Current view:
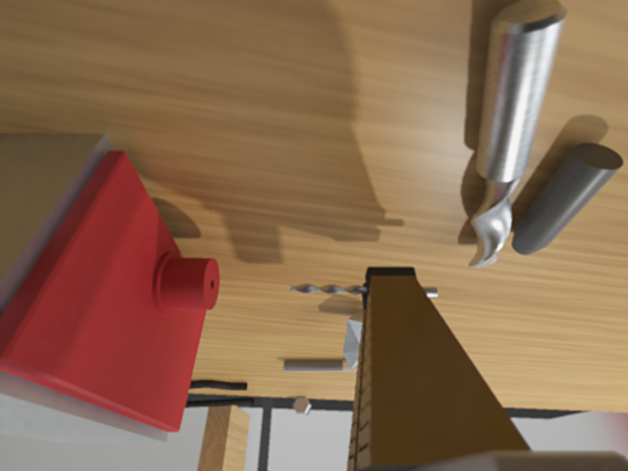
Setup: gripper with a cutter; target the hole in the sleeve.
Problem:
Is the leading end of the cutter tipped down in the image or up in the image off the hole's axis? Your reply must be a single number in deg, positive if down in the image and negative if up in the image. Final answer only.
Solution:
-1
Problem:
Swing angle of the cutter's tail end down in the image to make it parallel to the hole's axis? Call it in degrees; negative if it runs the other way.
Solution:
-1
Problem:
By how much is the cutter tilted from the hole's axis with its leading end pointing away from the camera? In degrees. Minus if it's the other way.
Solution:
-2
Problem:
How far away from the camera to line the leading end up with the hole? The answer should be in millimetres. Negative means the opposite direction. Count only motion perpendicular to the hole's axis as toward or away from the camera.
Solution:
1
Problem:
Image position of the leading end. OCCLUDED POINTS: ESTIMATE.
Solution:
(290, 288)
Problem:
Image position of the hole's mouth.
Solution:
(212, 283)
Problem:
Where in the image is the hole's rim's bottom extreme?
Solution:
(212, 289)
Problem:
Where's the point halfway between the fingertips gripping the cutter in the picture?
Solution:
(386, 279)
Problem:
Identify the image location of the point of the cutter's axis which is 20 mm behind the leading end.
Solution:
(349, 289)
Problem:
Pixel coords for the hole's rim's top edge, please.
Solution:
(212, 278)
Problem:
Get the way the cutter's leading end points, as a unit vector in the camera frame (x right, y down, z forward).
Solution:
[-1.00, -0.03, -0.03]
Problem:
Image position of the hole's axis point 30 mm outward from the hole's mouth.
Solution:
(301, 284)
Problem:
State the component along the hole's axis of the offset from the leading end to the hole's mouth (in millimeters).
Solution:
26
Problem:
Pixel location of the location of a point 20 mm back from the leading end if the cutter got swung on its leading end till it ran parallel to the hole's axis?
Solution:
(349, 288)
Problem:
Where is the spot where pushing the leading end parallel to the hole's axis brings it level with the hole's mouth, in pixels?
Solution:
(211, 287)
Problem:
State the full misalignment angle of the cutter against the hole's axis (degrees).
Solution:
2
